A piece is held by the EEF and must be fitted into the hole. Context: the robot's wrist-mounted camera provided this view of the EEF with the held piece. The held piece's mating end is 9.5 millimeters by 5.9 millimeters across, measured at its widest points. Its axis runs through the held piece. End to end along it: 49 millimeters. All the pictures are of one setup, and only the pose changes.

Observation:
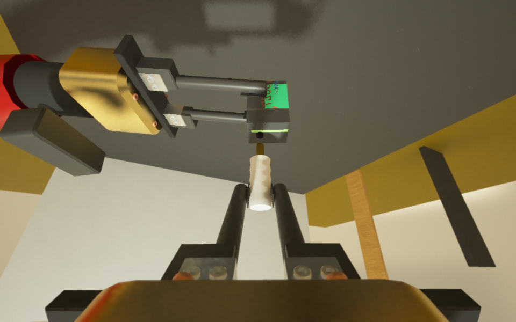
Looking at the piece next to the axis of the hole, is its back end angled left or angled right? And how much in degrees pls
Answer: 0 degrees
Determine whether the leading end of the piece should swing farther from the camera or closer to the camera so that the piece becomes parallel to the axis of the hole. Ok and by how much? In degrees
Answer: 0 degrees
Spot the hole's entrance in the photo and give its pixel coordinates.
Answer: (259, 135)

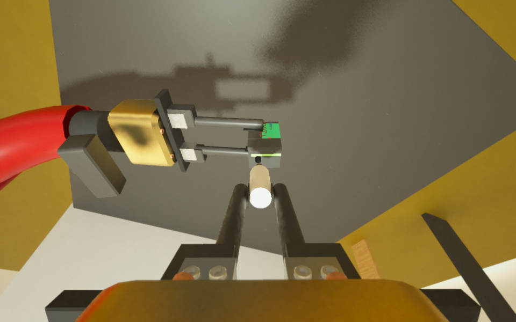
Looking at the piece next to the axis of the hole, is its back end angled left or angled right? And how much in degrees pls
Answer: 0 degrees
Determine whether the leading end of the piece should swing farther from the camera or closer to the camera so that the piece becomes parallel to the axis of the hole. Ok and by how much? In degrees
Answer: Closer, 22 degrees
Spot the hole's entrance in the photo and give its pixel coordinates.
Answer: (258, 159)

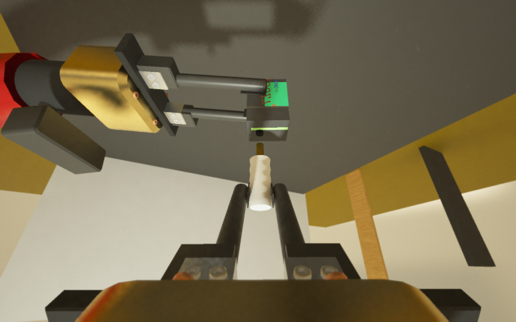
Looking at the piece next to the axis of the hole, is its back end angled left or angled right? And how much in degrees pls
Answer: 0 degrees
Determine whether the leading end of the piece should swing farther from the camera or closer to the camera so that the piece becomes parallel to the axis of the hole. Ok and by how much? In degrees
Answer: 0 degrees
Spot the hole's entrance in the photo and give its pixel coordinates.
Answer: (259, 133)

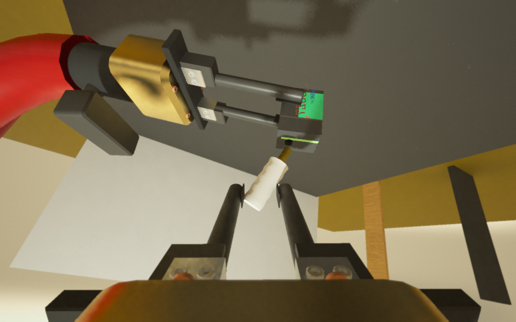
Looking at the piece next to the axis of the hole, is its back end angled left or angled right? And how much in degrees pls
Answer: Left, 25 degrees
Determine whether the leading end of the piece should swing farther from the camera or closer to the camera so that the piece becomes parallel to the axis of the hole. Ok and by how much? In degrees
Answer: Farther, 4 degrees
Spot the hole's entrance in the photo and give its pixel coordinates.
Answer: (288, 142)

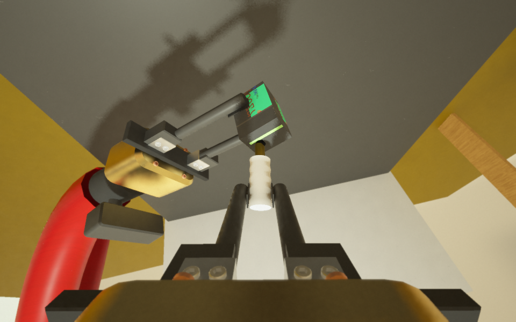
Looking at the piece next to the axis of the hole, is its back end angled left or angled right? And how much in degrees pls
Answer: Left, 14 degrees
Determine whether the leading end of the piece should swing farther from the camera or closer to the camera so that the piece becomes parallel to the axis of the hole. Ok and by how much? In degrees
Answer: Farther, 5 degrees
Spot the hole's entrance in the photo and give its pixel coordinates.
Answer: (260, 143)
